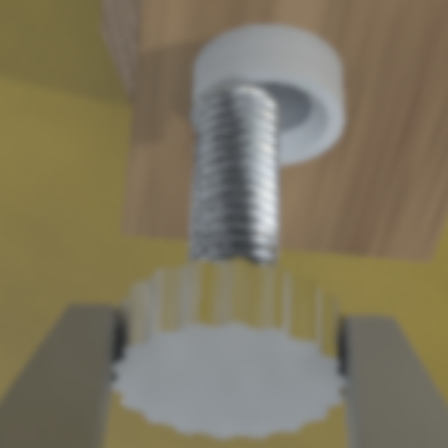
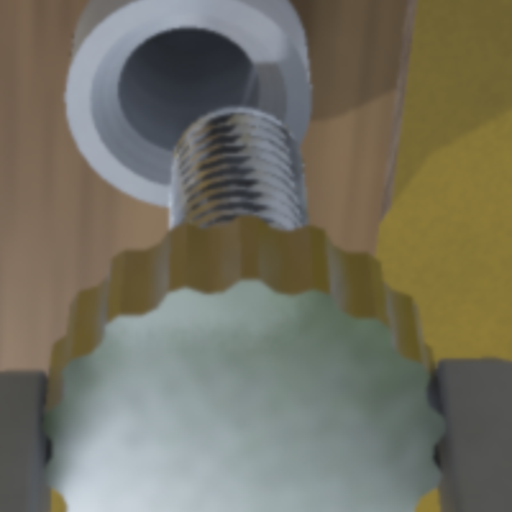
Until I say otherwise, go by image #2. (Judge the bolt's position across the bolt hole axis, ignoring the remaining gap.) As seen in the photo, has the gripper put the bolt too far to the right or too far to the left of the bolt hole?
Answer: It has put it too far to the right.
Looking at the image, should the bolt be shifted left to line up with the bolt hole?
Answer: Yes
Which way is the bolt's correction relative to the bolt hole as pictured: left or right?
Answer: Left
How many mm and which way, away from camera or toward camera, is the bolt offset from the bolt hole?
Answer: 3.2 mm away from the camera.
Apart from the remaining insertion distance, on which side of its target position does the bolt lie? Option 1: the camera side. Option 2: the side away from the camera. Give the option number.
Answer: 2
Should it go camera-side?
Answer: Yes.
